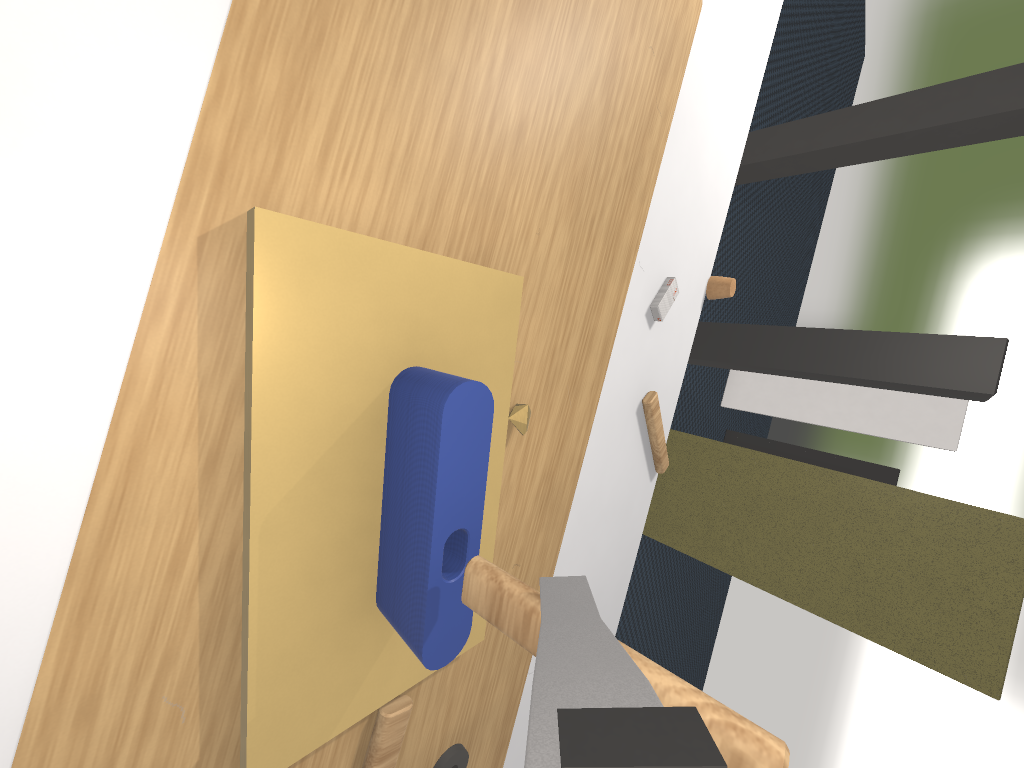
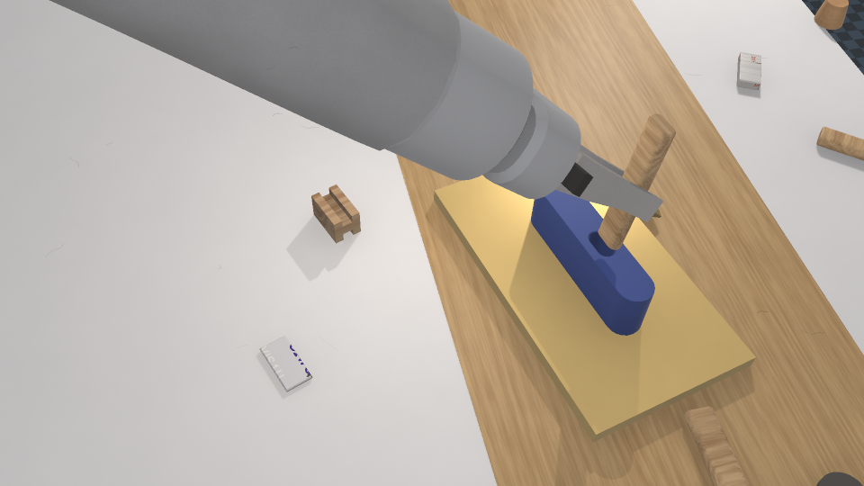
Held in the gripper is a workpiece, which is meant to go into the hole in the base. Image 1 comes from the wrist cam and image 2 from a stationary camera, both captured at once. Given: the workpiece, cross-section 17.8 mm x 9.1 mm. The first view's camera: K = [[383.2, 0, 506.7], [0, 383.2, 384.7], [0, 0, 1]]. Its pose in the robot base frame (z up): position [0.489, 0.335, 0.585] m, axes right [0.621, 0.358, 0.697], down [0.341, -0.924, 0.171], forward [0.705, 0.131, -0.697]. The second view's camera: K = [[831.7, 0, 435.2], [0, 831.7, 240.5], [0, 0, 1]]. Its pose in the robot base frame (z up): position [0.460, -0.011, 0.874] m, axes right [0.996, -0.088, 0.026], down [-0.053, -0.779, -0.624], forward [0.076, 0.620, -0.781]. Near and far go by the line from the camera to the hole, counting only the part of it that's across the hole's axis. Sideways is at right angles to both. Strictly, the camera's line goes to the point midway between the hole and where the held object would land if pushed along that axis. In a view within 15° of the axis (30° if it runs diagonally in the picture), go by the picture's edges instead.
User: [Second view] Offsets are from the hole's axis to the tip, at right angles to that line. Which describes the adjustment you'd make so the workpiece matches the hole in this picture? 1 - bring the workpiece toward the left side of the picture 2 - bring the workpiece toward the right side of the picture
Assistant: 1
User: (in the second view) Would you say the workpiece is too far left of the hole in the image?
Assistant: No
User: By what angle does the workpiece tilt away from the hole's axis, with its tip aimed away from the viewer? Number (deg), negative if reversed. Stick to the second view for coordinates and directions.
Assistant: -5
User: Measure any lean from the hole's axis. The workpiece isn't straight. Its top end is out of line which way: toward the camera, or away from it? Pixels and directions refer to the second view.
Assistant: away
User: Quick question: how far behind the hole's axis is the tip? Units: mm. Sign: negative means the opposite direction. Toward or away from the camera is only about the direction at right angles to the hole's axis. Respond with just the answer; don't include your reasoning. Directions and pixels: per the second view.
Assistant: -2.8
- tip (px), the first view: [470, 578]
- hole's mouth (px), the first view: [456, 555]
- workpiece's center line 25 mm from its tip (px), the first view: [527, 617]
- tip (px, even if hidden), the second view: [609, 239]
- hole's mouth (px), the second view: [602, 243]
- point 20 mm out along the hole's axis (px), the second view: [608, 222]
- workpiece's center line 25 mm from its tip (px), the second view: [622, 211]
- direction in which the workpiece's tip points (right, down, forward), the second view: [-0.15, 0.65, 0.75]
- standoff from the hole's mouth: 8.6 mm
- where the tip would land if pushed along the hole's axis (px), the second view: [606, 248]
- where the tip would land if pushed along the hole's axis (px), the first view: [455, 566]
